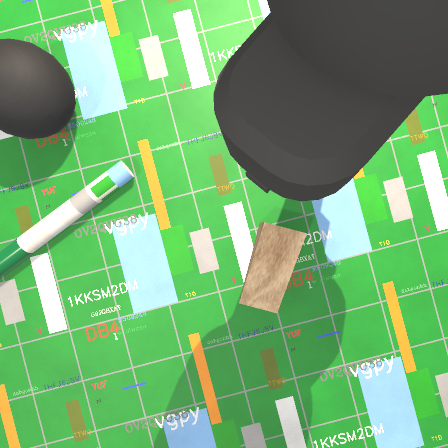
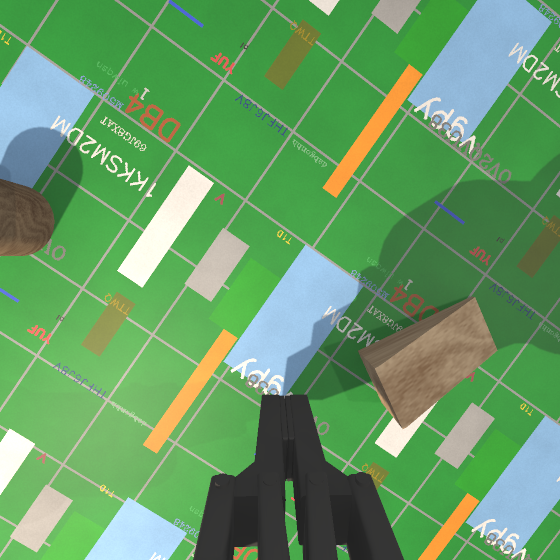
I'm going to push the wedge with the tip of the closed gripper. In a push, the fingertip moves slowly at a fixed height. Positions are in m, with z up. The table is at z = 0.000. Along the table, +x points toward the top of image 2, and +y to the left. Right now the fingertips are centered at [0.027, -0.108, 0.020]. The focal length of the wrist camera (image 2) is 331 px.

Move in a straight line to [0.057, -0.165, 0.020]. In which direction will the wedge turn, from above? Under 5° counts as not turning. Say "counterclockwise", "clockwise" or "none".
clockwise
